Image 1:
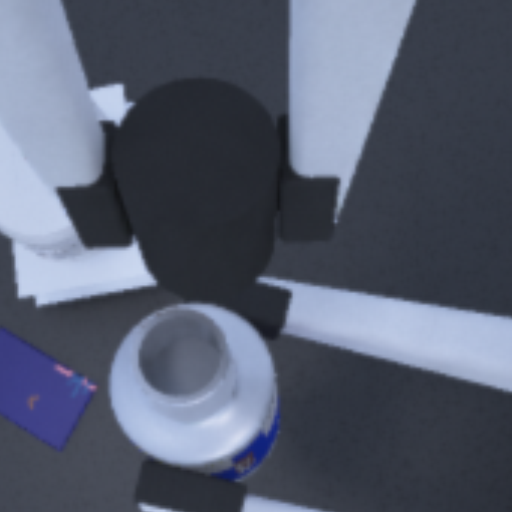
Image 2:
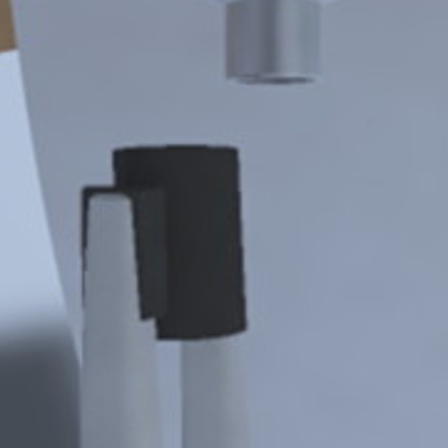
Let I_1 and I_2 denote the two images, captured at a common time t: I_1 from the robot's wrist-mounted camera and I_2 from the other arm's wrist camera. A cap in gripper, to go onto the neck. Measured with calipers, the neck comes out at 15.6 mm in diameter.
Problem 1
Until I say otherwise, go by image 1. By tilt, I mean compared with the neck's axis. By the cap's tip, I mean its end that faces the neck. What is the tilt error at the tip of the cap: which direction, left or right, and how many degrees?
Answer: Left, 2°
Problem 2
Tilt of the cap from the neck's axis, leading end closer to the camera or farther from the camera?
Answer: farther
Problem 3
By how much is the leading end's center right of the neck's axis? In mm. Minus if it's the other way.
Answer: 10
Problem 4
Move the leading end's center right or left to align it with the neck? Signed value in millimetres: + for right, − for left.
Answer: -10
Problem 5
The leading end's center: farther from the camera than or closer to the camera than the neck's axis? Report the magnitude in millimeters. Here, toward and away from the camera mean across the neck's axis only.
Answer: farther, 12 mm
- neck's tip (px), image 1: [179, 356]
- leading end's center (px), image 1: [206, 237]
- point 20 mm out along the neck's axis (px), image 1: [159, 313]
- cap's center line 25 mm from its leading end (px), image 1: [197, 162]
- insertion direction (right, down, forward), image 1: [0.04, 0.33, 0.94]
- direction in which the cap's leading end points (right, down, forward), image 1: [-0.02, 0.30, 0.95]
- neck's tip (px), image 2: [274, 80]
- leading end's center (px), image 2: [175, 149]
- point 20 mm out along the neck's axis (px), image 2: [277, 207]
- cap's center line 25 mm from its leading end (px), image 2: [182, 308]
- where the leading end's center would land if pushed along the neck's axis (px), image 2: [175, 81]
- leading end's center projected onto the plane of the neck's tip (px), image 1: [213, 264]
